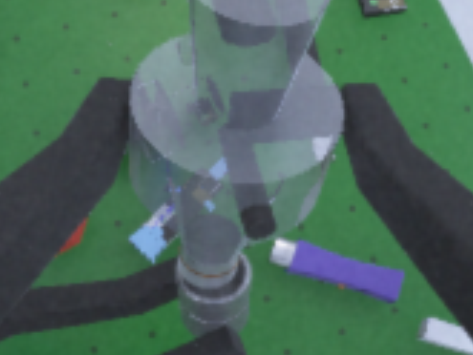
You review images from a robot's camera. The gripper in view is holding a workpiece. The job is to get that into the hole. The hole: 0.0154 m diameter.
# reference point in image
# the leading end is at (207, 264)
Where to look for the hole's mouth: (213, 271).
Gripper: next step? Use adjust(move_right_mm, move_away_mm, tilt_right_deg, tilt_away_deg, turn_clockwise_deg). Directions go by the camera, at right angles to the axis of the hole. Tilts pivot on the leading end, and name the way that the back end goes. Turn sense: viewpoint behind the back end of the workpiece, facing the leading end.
adjust(1.5, -1.3, -6, 2, 0)

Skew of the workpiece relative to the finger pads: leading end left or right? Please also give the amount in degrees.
6.4 degrees left
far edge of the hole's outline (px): (212, 247)
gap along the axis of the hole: 1.4 mm
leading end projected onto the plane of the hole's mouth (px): (207, 267)
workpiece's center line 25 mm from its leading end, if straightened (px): (205, 207)
